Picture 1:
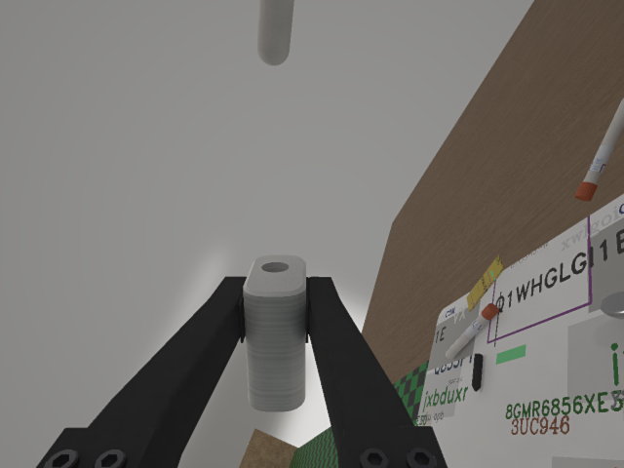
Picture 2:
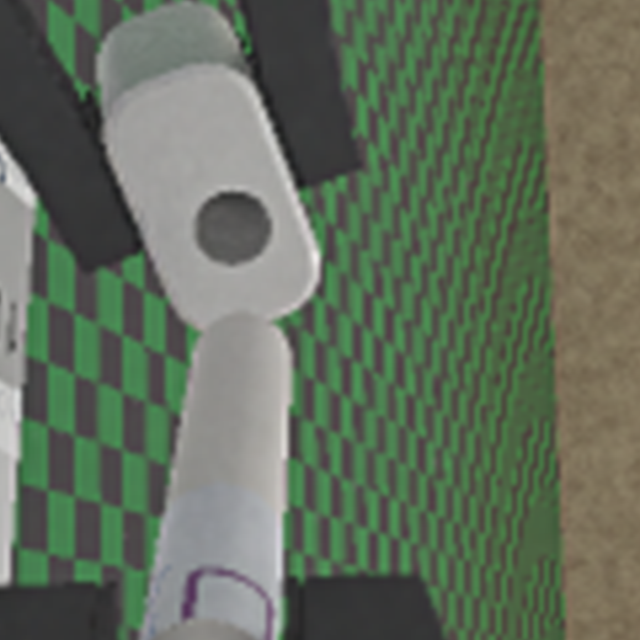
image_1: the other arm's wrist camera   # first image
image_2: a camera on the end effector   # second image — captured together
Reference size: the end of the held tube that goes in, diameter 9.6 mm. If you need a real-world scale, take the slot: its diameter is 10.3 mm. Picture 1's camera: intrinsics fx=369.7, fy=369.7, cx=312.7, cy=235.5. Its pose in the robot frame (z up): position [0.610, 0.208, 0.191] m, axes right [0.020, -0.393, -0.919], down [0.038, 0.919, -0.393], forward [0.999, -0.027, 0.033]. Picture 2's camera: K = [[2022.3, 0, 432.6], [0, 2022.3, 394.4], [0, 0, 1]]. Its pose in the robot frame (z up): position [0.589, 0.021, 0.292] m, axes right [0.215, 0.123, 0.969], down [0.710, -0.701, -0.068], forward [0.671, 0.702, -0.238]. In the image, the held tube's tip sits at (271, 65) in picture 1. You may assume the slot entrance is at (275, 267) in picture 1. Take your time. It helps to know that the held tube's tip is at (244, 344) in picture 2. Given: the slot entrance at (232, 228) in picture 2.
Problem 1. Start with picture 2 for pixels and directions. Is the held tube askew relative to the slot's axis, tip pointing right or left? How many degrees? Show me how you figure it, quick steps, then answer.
Tip at (244, 344)
50 mm back along its center line: (218, 567)
If it were straight, that would be at (297, 563)
The difference has a component of 77.3 px left
At about 13.08 px/mm, that's 77.3 / 13.08 = 5.9 mm
Its rear end leans asin(5.9 / 50) = 7° that way, so its tip points right
Answer: 7° right

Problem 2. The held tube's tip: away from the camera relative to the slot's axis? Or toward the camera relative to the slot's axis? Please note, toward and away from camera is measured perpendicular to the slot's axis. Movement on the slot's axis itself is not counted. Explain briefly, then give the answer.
Picture 2: tip at (244, 344), slot at (232, 228)
Picture 1: tip at (271, 65), slot at (275, 267)
Let g be the gap along the axis, d the offset away from picture 2's camera, and s the offset to the right in picture 2
s ≈ -2.0 mm
In picture 2 it looks 11.5 mm out along the axis: 0.29 g + 0.96 d + 0.01 s = 11.5
In picture 1 it looks 59.4 mm out along the axis: 0.93 g + 0.36 d + 0.08 s = 59.4
Solving: g = 67.3 mm, d = -8.3 mm
Answer: Toward

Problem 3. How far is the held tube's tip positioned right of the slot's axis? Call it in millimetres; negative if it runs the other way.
-2.0
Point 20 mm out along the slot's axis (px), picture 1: (274, 214)
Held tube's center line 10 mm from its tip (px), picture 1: (274, 27)
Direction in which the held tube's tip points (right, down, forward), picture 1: [-0.13, 0.94, 0.32]
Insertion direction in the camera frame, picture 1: [-0.01, 0.96, 0.29]
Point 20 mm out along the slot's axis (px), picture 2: (245, 274)
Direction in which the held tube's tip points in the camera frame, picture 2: [-0.05, -0.36, 0.93]
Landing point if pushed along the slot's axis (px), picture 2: (201, 171)
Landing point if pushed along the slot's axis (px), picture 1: (275, 276)
